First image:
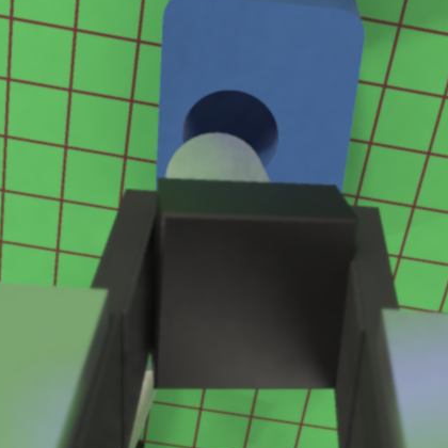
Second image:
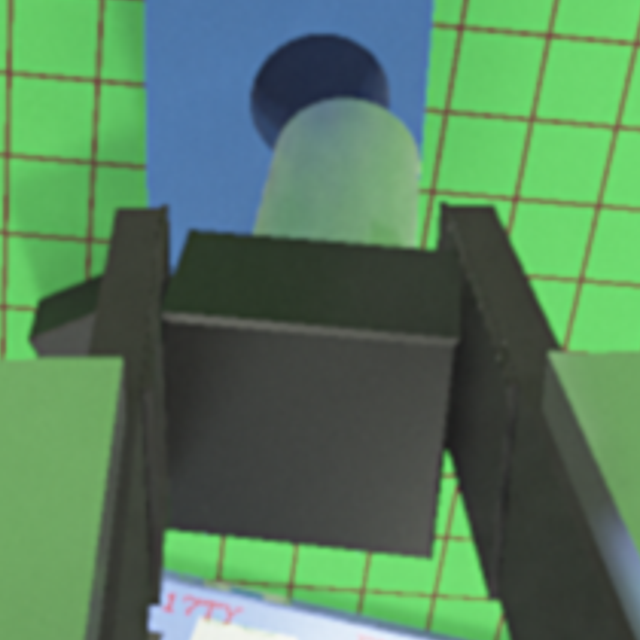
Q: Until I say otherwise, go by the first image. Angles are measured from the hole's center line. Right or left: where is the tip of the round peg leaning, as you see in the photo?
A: left
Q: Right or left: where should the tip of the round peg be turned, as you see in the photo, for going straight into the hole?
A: right
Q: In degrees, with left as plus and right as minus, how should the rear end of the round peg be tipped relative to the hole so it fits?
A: +8.4°
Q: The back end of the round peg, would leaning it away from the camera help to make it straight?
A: Yes
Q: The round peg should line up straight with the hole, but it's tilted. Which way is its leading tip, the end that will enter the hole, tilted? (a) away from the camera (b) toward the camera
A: a
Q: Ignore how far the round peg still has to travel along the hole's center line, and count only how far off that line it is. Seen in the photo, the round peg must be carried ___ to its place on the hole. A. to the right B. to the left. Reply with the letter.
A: A
